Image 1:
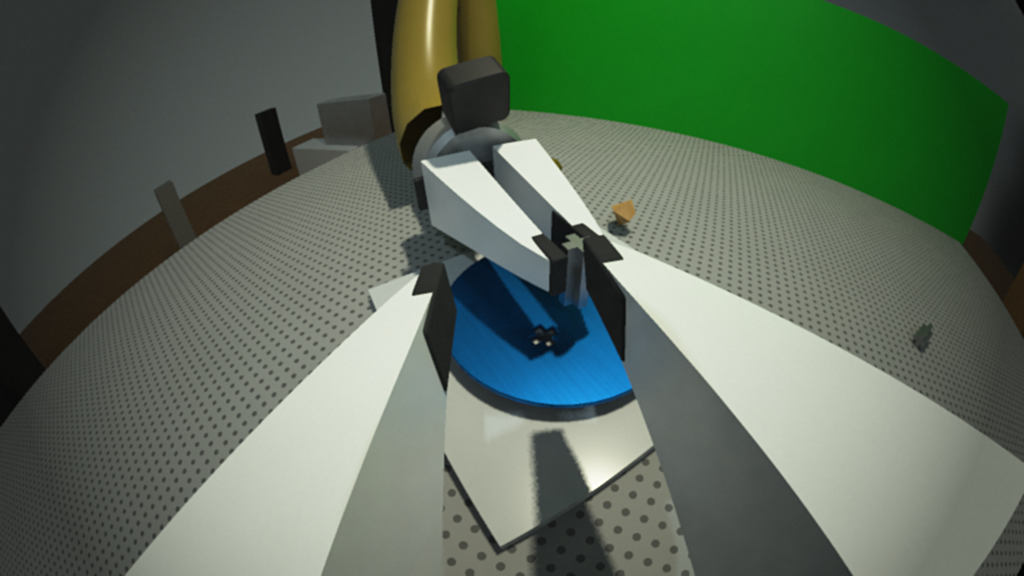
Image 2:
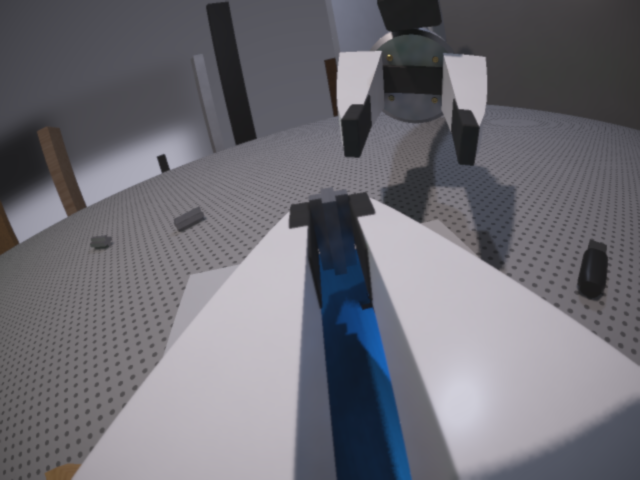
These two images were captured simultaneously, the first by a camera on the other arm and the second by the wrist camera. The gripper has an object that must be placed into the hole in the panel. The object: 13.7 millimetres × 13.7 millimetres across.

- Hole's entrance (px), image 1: (544,334)
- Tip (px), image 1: (574,298)
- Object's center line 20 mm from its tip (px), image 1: (577,263)
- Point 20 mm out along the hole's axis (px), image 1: (545,304)
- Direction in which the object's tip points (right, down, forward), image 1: [0.05, 0.77, 0.64]
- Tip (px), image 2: (339,264)
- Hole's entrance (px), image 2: (377,301)
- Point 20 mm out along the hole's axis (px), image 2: (374,264)
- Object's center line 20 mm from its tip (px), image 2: (332,220)
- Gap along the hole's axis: 20.3 mm
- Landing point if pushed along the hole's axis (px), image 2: (345,301)
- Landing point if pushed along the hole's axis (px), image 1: (571,329)
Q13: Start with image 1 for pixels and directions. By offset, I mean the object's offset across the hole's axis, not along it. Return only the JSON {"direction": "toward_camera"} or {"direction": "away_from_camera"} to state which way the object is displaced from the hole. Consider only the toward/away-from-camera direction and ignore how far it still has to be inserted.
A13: {"direction": "away_from_camera"}
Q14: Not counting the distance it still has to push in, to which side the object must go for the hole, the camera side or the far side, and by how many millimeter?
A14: To the camera side, 4.6 mm.
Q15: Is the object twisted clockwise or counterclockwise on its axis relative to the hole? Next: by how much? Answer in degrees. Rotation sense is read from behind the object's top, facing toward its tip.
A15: 6° clockwise
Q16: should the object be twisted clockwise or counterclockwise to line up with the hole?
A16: counterclockwise
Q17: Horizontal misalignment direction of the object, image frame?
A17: right
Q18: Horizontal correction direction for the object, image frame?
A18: left
